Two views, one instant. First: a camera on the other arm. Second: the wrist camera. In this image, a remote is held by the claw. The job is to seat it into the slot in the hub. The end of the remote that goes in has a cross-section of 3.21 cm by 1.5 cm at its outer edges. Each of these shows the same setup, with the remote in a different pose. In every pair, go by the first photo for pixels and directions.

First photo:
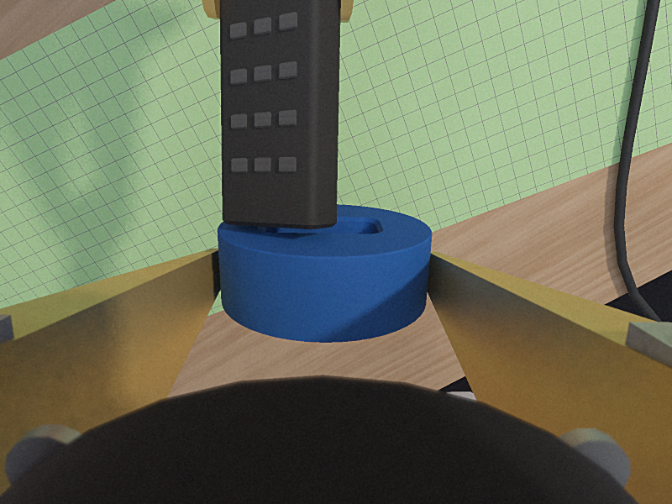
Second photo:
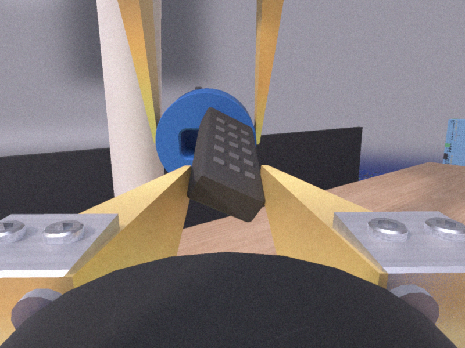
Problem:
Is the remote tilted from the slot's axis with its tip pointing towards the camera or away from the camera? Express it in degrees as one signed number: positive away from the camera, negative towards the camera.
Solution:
-10.0
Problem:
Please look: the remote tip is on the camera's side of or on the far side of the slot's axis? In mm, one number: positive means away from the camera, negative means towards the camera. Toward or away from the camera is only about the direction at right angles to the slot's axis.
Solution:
-12
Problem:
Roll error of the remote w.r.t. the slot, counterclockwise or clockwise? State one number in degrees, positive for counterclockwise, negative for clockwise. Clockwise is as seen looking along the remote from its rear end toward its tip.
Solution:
-28.4
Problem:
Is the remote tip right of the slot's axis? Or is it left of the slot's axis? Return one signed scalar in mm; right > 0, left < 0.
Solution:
-13
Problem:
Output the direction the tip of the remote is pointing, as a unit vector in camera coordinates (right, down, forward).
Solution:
[-0.02, 0.99, 0.12]

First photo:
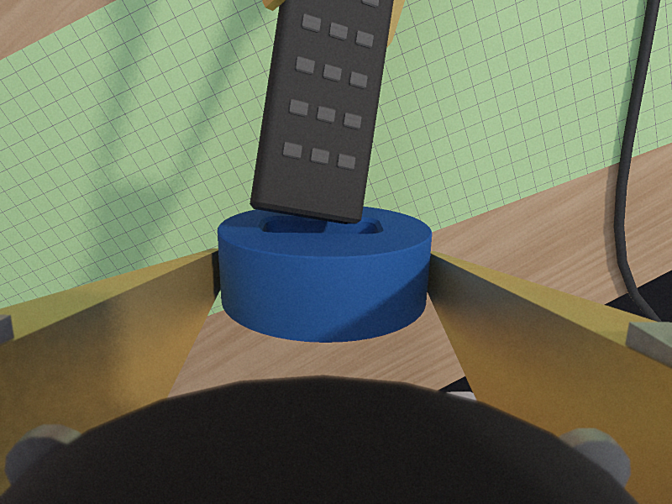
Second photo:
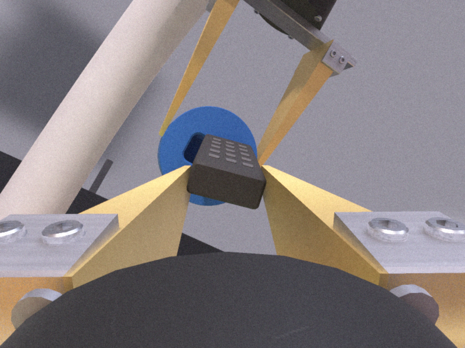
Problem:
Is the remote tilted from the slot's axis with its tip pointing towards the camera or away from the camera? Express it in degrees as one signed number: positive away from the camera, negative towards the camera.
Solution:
-17.0
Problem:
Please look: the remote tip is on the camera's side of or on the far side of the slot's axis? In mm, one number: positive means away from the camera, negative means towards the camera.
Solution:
-9
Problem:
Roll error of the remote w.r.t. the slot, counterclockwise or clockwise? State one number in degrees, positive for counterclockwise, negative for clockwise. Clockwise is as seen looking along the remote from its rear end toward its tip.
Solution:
15.3
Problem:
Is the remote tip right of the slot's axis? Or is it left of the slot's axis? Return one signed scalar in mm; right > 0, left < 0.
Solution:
-5
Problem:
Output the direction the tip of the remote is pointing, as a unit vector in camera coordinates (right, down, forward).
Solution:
[-0.15, 0.99, -0.01]

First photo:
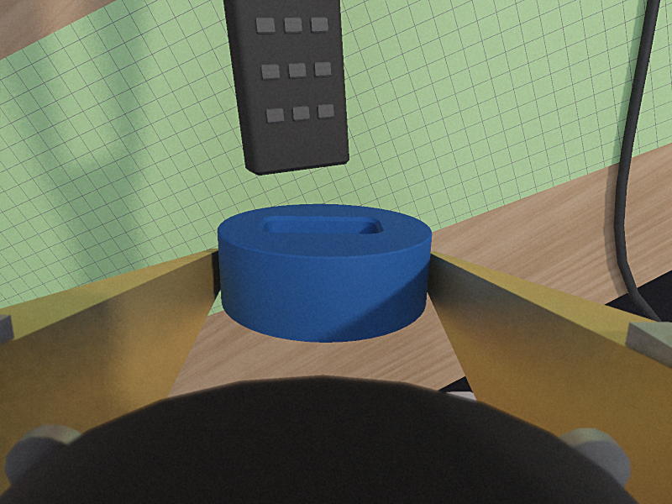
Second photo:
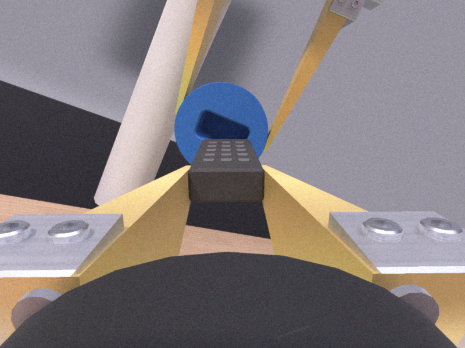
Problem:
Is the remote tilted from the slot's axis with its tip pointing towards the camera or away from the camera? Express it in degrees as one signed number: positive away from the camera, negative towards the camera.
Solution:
1.1
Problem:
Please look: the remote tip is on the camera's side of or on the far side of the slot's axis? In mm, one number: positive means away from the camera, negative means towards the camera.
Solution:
8
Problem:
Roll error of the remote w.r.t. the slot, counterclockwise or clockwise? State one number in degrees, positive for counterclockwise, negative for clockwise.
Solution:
22.3
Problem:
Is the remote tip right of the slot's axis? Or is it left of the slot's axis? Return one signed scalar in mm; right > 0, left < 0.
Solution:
-7
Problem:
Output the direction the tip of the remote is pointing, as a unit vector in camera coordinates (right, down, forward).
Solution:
[0.07, 0.95, 0.31]

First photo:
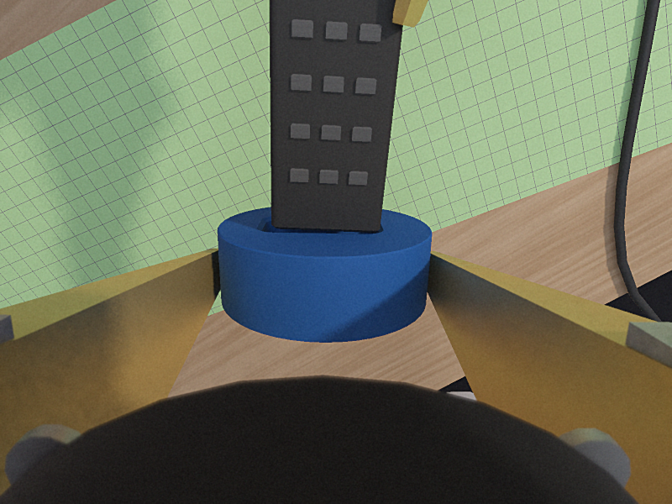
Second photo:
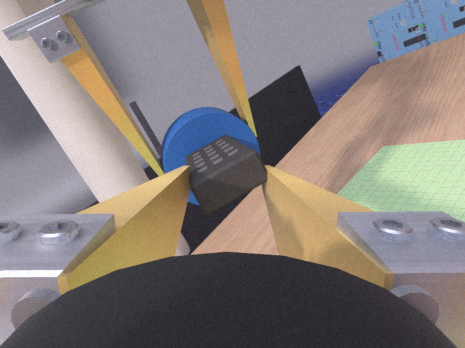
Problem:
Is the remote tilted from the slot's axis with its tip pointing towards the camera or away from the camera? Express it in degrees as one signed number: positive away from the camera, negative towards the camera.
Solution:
10.5
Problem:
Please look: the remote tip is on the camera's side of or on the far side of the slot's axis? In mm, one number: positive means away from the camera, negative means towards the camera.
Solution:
-7
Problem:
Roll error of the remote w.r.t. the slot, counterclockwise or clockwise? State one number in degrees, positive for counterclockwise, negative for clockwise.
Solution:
1.0
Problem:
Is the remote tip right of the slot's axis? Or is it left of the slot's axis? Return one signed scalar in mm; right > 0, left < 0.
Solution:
2
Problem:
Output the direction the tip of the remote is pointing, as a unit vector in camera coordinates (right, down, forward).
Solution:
[-0.06, 0.89, 0.46]
